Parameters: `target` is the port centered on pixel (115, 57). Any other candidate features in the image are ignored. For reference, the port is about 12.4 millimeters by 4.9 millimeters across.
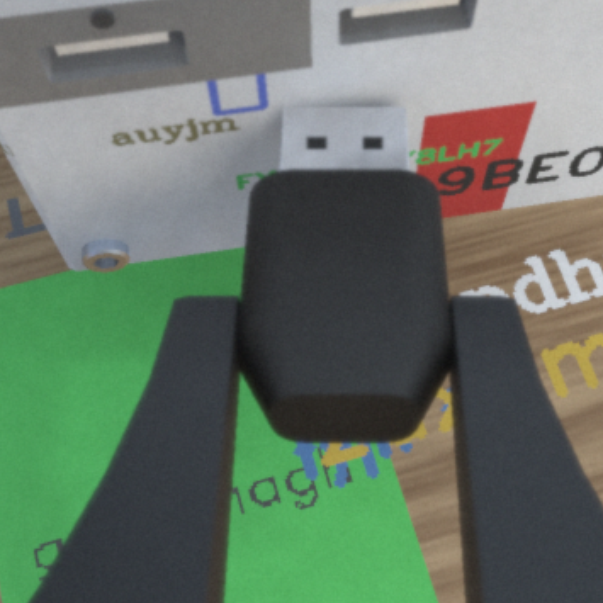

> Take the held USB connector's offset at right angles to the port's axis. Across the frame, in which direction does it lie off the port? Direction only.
right

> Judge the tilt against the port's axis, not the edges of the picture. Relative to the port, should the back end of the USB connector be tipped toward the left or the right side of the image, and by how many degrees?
Toward the right side, 9.4 degrees

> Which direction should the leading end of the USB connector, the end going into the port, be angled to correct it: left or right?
left

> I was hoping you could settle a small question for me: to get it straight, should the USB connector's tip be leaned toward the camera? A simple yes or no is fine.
Yes

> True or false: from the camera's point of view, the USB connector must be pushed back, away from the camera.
False

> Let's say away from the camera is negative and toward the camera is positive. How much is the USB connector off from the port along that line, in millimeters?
-12.5 mm

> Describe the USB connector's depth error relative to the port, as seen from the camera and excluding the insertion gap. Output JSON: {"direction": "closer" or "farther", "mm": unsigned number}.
{"direction": "farther", "mm": 12.5}
